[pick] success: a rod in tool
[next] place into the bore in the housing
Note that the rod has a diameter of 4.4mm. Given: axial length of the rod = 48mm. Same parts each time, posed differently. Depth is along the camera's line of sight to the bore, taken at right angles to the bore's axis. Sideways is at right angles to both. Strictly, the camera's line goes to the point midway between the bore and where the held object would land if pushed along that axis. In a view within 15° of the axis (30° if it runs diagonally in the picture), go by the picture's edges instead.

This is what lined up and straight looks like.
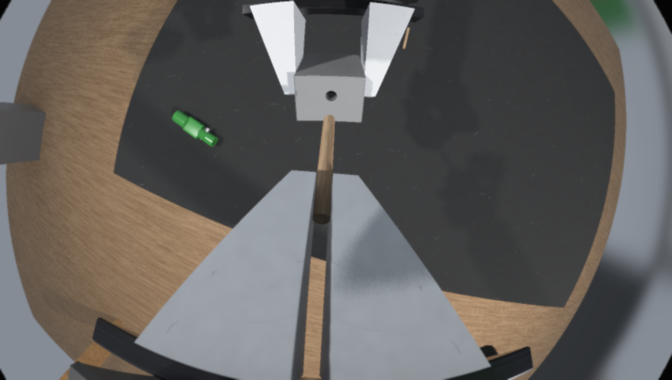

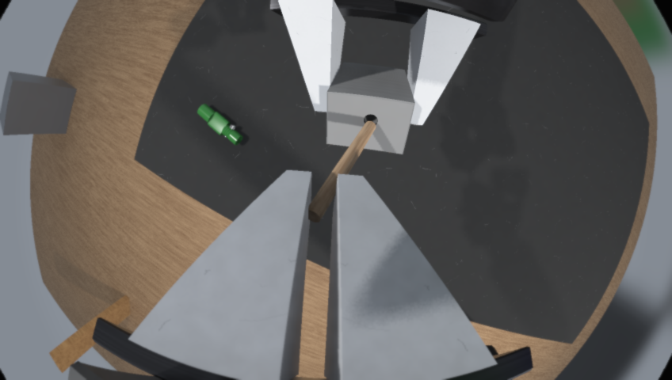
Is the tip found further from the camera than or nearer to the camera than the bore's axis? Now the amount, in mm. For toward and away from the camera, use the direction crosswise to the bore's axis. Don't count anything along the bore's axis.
1.3 mm further

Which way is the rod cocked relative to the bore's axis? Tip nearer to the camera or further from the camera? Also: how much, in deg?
1° further

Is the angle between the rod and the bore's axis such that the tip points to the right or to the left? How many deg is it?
14° right
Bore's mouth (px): (370, 120)
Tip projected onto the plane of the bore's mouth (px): (370, 123)
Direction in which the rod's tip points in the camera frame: [0.41, -0.66, 0.63]

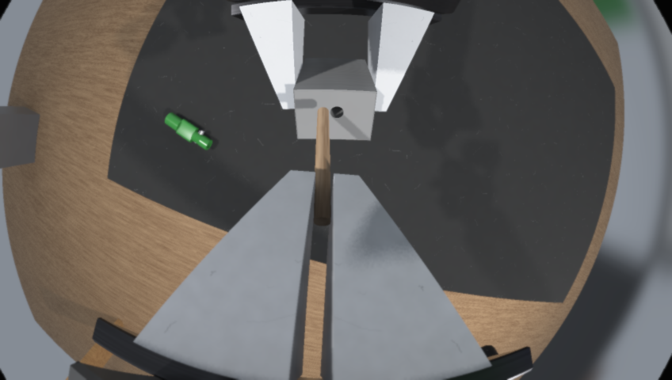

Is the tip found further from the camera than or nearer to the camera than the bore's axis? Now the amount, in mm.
3.5 mm nearer

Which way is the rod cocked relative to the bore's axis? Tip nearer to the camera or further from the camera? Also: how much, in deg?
4° nearer

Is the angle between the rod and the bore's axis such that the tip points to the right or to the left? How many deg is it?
2° left
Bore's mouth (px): (336, 112)
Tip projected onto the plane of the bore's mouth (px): (323, 104)
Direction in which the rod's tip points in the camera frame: [-0.02, -0.80, 0.60]

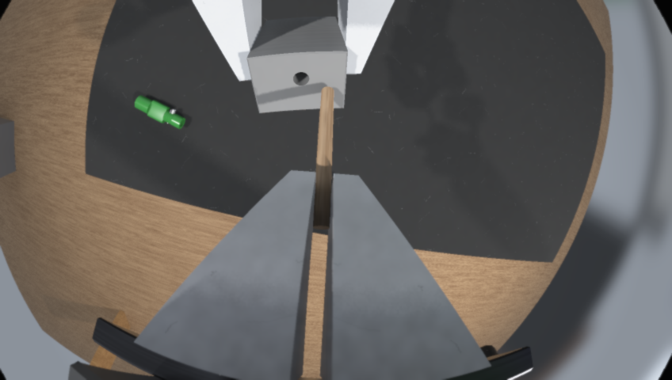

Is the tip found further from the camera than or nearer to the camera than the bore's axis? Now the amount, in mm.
4.3 mm further

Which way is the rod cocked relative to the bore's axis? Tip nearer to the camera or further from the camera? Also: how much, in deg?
10° nearer

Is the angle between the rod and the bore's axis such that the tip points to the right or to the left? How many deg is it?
6° right
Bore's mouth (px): (301, 78)
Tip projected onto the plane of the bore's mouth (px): (327, 87)
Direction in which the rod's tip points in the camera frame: [0.02, -0.93, 0.36]

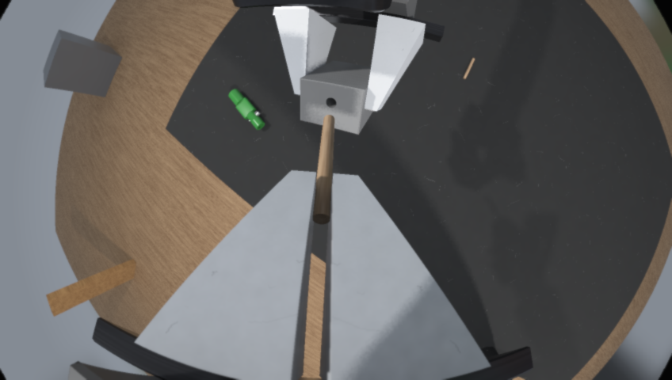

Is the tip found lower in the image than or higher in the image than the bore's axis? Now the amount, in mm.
3.1 mm higher

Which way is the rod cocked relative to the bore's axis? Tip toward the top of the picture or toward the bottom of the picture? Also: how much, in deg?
3° up

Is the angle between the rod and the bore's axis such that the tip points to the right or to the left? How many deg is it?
20° left
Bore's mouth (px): (331, 102)
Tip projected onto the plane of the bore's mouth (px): (348, 99)
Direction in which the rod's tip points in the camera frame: [0.03, -0.74, 0.67]

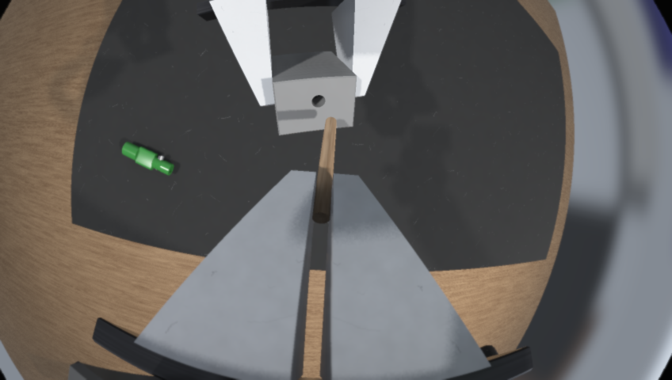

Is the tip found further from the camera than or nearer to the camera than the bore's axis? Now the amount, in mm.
6.8 mm further

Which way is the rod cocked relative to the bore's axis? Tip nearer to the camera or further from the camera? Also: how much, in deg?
8° further

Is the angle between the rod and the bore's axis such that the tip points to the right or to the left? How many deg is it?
14° right
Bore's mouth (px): (318, 101)
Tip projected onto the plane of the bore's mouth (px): (326, 113)
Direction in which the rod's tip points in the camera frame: [0.05, -0.72, 0.69]

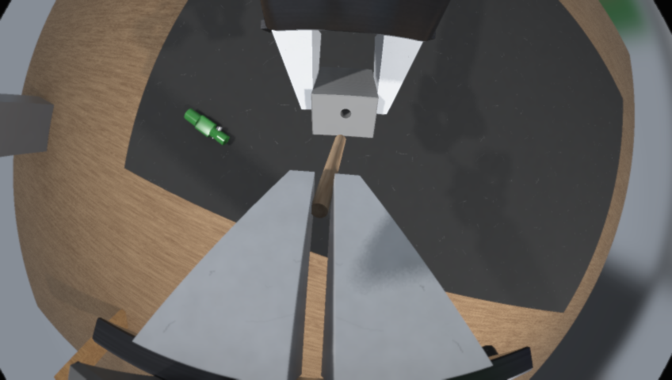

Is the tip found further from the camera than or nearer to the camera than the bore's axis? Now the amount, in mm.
2.4 mm nearer

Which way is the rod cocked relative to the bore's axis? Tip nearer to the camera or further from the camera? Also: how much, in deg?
15° further

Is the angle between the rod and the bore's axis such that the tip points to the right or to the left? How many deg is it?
4° right
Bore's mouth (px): (345, 113)
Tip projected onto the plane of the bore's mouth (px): (342, 109)
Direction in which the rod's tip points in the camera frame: [0.14, -0.55, 0.82]

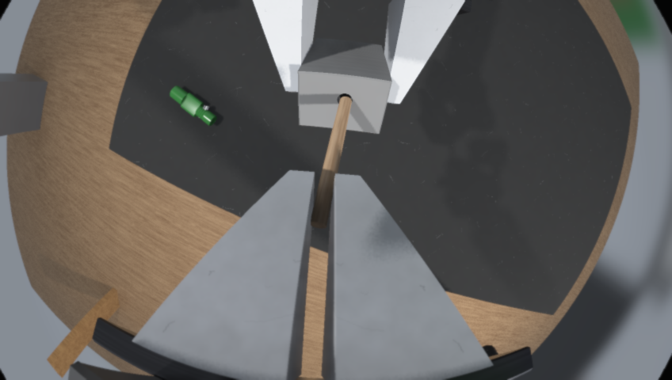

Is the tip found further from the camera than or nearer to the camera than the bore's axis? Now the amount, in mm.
0.2 mm nearer

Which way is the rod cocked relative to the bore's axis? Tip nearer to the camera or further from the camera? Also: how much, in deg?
9° nearer

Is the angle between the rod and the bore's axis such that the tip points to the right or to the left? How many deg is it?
5° right
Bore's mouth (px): (344, 99)
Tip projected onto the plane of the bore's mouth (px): (345, 99)
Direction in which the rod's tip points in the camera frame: [0.18, -0.87, 0.46]
